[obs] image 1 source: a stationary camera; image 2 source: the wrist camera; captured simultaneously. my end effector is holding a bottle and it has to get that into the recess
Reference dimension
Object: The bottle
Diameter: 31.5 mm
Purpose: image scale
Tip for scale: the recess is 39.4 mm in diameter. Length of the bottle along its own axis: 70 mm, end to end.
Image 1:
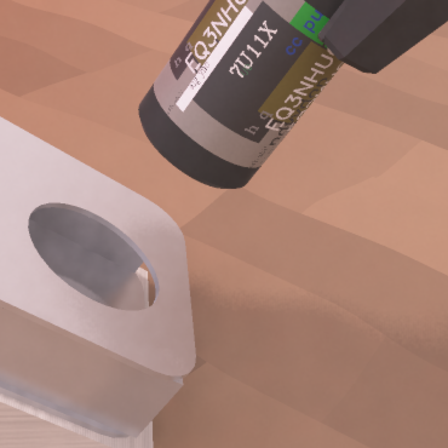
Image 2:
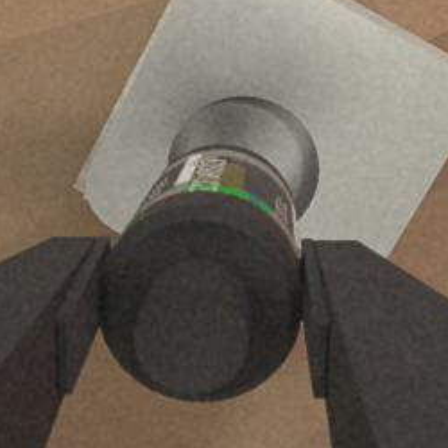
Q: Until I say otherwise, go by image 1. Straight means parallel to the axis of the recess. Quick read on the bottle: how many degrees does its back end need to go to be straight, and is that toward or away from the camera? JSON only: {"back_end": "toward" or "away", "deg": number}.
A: {"back_end": "away", "deg": 3}
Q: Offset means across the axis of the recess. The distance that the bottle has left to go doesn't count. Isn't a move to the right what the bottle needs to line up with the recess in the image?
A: No
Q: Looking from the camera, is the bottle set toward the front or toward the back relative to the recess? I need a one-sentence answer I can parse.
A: It is set toward the front.
